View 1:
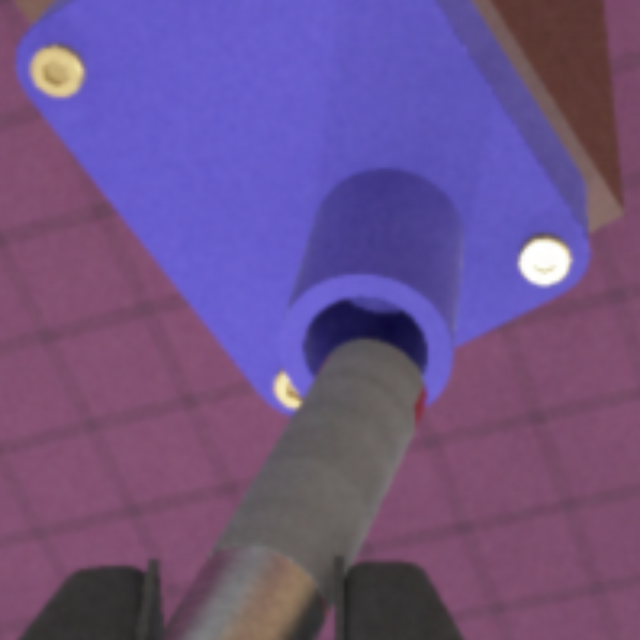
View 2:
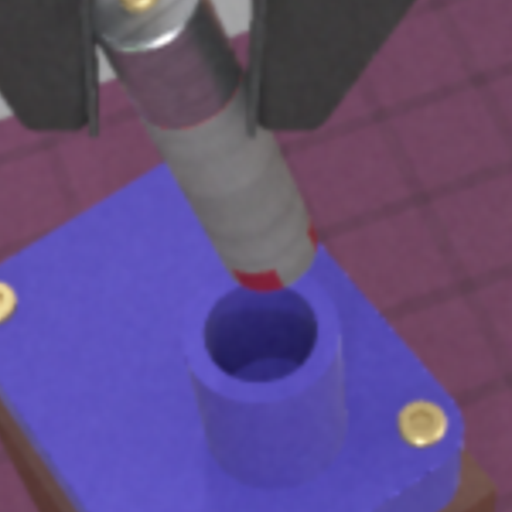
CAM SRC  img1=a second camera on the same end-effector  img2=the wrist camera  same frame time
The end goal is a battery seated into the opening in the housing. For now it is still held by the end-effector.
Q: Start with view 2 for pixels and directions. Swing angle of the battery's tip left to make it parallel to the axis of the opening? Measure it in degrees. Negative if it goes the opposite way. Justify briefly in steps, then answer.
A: Tip at (271, 250)
30 mm back along its center line: (190, 91)
If it were straight, that would be at (248, 82)
The difference has a component of 58.8 px left
At about 10.91 px/mm, that's 58.8 / 10.91 = 5.4 mm
Its back end leans asin(5.4 / 30) = 10° that way, so its tip points right
=> 10
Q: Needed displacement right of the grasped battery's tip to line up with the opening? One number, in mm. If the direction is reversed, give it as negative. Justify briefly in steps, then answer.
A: Tip at (271, 250), opening at (260, 331)
Gap along the axis ≈ 11.9 mm
Pushed straight in, it lands at (278, 303)
Its miss has a component of 22.0 px right
Scale that way ≈ 8.8 px/mm
Offset = 22.0 / 8.8 = 2.5 mm
=> -2.5
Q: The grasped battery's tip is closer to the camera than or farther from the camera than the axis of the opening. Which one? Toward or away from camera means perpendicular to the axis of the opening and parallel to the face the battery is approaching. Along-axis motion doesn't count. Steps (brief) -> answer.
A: View 2: tip at (271, 250), opening at (260, 331)
View 1: tip at (374, 386), opening at (365, 351)
Let g be the gap along the axis, d the offset away from view 2's camera, and s the offset to the right in view 2
s ≈ 2.5 mm
In view 2 it looks 8.5 mm out along the axis: 0.47 g + 0.88 d - 0.01 s = 8.5
In view 1 it looks 3.0 mm out along the axis: 0.53 g - 0.82 d - 0.24 s = 3.0
Solving: g = 11.9 mm, d = 3.3 mm
=> Farther
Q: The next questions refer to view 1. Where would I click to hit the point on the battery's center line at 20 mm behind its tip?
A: (308, 511)
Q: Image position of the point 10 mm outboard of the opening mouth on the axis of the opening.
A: (354, 405)
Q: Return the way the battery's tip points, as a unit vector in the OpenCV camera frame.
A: [0.27, -0.45, 0.85]
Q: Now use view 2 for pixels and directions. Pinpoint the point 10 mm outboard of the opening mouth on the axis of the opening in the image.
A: (253, 288)
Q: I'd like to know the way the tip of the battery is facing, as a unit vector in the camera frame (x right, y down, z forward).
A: [0.30, 0.42, 0.85]
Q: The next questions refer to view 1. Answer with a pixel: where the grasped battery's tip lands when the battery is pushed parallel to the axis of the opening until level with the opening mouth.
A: (386, 323)
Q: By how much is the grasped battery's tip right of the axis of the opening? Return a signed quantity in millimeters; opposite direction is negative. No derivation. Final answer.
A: 1.5
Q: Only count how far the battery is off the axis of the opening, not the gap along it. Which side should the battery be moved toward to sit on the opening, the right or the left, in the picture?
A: left
